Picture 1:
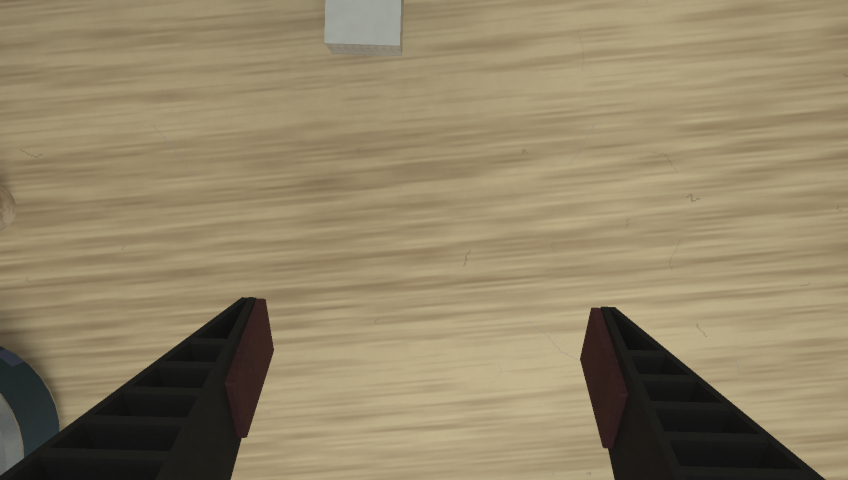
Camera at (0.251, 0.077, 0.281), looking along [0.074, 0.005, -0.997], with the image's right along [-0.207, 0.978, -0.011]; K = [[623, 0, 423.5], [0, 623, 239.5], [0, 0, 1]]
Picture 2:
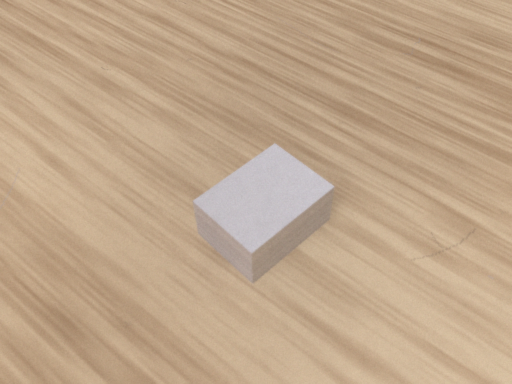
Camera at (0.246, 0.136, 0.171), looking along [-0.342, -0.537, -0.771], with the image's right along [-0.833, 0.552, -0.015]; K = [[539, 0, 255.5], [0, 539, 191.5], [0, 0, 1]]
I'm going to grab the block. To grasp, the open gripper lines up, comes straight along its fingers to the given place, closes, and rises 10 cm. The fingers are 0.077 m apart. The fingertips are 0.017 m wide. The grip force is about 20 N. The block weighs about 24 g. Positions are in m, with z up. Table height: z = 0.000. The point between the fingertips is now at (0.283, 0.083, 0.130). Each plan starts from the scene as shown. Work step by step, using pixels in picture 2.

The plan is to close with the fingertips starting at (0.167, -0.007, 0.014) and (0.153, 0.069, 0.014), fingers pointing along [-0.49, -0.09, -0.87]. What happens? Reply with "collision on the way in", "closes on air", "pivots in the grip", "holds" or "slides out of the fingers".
Open fingertips: (228, 132) and (376, 241)
Their height above the table: 0.014 m
Way in: clear.
The fingers overlap it by 0.012 m from their tips.
Width at the pads: 0.030 m
Once gripped, the pads press on it head-on.
Weight: about 24 g
Center of mass: (264, 210)
The pads can hold that.
Answer: holds

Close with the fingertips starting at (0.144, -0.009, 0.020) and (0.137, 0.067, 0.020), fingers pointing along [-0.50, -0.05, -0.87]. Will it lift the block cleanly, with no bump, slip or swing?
Open fingertips: (270, 97) and (411, 207)
Their height above the table: 0.020 m
Way in: clear.
Between the pads: nothing. They close 0.004 m to the side of it.
Answer: No

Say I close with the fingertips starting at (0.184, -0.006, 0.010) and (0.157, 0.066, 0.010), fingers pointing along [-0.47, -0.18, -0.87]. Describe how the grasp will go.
Open fingertips: (194, 157) and (360, 247)
Their height above the table: 0.010 m
Way in: clear.
The fingers overlap it by 0.017 m from their tips.
Width at the pads: 0.034 m
Once gripped, the pads press on it head-on.
Weight: about 24 g
Center of mass: (264, 210)
The pads can hold that.
Answer: It's held firmly, and lifts cleanly.

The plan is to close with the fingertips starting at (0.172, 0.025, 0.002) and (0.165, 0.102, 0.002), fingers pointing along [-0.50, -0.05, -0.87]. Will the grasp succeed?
Open fingertips: (261, 205) and (411, 347)
Their height above the table: 0.002 m
Way in: a finger hits the block at (211, 196).
Answer: No.

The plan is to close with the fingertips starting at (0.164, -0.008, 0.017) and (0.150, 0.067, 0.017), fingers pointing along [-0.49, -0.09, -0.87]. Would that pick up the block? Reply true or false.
Open fingertips: (234, 121) and (382, 229)
Their height above the table: 0.017 m
Way in: clear.
The fingers overlap it by 0.009 m from their tips.
Width at the pads: 0.030 m
Once gripped, the pads press on it head-on.
Weight: about 24 g
Center of mass: (264, 210)
The pads can hold that.
Answer: true
